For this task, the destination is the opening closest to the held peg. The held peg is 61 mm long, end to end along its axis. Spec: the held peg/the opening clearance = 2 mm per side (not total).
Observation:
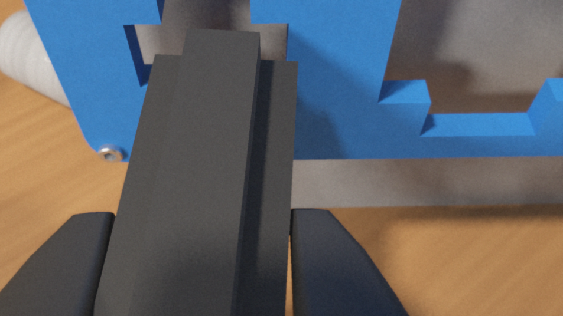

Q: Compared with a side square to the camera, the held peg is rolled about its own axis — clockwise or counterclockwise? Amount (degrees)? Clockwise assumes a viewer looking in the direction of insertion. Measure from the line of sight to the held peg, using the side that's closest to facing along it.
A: Counterclockwise, 9.0 deg

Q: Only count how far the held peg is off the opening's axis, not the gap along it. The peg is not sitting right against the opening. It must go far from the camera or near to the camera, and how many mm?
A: Near to the camera, by 2 mm.

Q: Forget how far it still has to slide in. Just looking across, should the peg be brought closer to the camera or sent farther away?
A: closer

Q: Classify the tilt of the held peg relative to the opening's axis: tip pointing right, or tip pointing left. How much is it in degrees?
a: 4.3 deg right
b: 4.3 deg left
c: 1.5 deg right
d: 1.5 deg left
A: a

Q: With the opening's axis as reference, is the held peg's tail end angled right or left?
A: Left

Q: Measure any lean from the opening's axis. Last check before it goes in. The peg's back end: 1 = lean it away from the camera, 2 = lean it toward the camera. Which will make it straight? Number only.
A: 2
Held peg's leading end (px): [228, 80]
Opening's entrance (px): [210, 57]
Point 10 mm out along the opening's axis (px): [207, 92]
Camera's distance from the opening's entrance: 11.6 cm
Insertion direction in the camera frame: [-0.03, -0.80, 0.60]
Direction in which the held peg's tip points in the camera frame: [0.06, -0.85, 0.53]
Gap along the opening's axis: 4 mm
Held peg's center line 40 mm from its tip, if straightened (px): [222, 253]
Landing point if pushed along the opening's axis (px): [229, 66]
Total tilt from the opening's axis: 6.6 deg
